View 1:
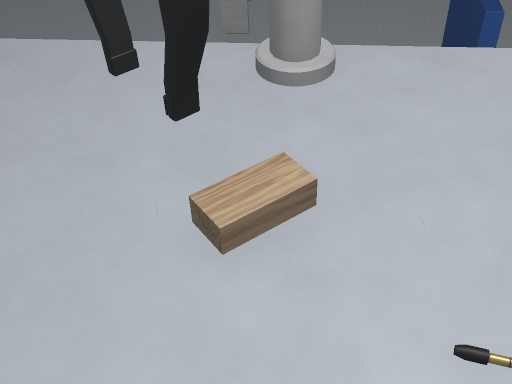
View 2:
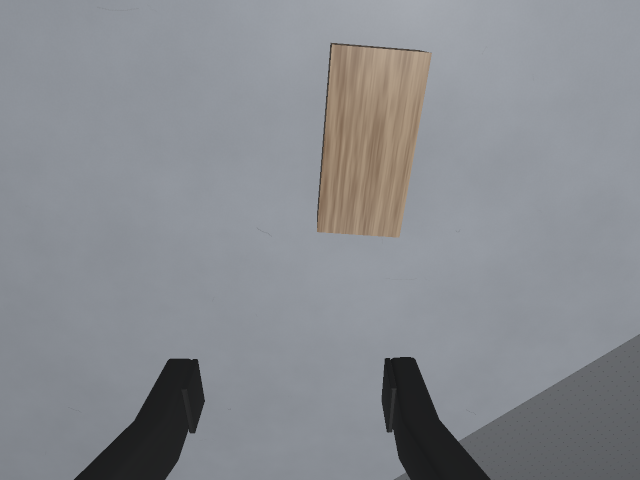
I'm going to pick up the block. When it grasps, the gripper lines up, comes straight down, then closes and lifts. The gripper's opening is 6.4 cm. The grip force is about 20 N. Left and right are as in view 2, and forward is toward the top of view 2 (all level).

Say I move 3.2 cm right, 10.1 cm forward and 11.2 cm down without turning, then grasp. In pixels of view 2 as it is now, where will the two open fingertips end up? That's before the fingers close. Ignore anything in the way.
(300, 51) and (432, 50)

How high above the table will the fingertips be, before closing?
1.4 cm

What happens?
It's held firmly, and lifts cleanly.

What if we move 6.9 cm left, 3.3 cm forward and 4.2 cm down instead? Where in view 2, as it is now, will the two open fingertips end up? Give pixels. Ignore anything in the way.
(49, 242) and (206, 242)

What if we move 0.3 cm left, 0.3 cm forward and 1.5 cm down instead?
(201, 345) and (369, 344)

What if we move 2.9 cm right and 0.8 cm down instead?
(284, 363) and (456, 362)

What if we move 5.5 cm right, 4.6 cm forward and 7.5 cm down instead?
(348, 185) and (486, 184)
